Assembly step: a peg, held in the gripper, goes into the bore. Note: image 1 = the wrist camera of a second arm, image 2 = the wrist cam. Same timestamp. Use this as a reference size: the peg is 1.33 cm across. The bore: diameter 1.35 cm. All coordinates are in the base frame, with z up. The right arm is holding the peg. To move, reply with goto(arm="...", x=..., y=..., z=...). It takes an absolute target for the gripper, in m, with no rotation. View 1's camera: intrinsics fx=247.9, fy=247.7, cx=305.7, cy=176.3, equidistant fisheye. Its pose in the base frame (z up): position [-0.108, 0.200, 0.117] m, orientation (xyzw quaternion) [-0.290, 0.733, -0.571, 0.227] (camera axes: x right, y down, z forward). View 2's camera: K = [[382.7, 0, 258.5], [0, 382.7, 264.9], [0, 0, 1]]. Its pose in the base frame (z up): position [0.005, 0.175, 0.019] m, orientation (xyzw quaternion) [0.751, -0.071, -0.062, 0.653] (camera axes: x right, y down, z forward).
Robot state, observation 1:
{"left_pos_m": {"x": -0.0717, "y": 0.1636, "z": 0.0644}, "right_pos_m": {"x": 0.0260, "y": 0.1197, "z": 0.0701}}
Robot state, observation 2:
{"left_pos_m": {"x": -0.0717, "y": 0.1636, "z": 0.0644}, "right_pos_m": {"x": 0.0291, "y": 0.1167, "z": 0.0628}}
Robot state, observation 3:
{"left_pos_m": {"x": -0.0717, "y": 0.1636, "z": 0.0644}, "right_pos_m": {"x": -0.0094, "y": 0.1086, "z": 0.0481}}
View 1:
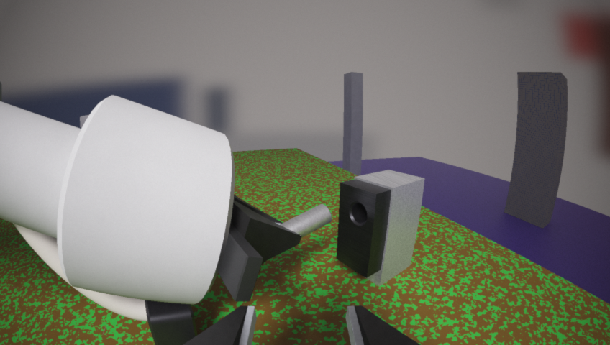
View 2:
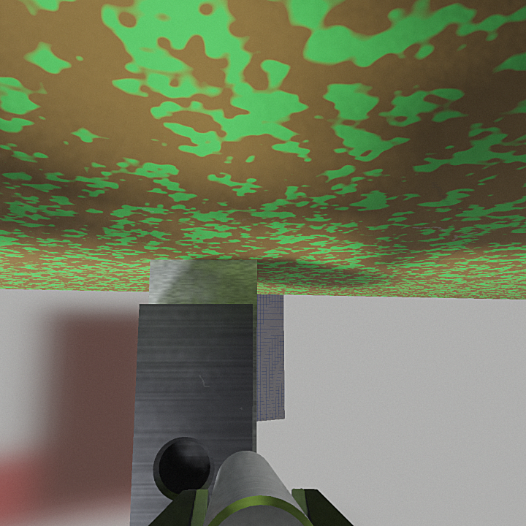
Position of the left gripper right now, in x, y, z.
{"x": -0.0717, "y": 0.1636, "z": 0.0644}

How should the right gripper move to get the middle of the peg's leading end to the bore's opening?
goto(arm="right", x=-0.0279, y=0.0994, z=0.0498)
